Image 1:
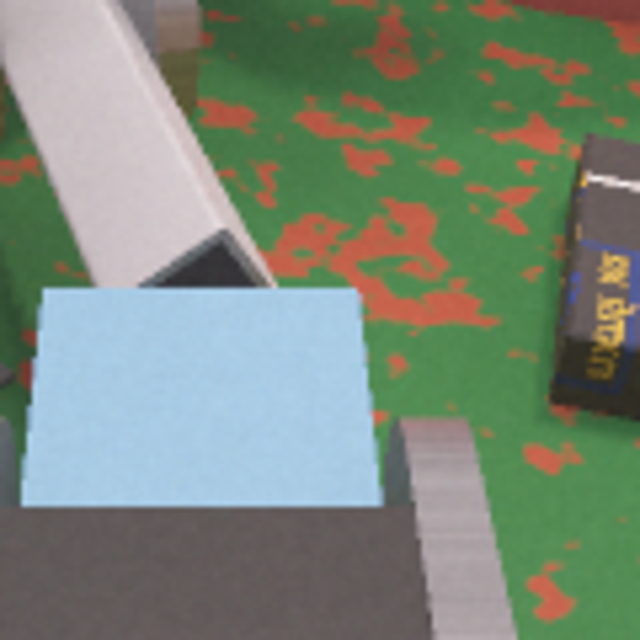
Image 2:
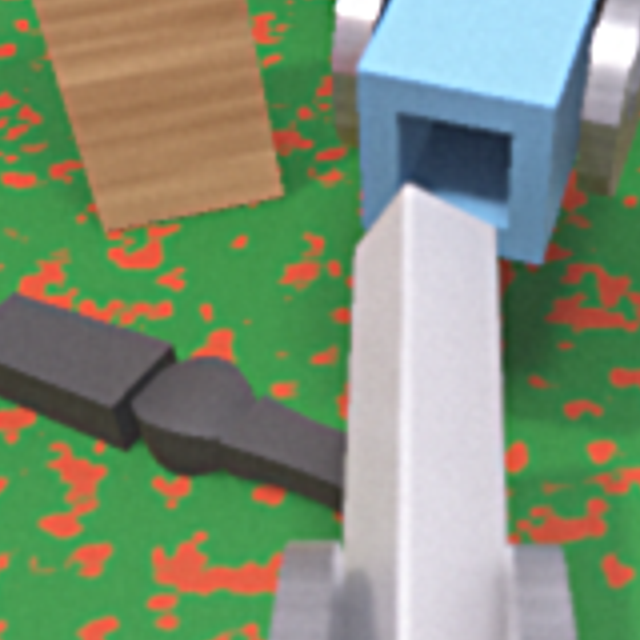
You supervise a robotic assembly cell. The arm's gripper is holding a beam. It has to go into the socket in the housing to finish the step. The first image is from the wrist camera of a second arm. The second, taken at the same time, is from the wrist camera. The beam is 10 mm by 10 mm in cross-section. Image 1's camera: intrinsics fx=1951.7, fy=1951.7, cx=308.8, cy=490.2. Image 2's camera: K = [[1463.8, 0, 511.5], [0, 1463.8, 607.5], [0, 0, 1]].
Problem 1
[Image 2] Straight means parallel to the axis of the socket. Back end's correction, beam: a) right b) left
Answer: b

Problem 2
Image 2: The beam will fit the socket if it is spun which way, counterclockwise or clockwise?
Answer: counterclockwise

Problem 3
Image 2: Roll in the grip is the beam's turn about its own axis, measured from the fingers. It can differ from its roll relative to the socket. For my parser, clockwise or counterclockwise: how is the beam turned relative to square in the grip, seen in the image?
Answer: clockwise

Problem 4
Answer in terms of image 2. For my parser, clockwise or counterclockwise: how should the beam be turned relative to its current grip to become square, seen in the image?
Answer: counterclockwise

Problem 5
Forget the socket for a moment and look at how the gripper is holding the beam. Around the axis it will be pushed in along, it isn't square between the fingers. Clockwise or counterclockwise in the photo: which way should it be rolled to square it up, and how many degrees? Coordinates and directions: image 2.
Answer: counterclockwise, 32 degrees
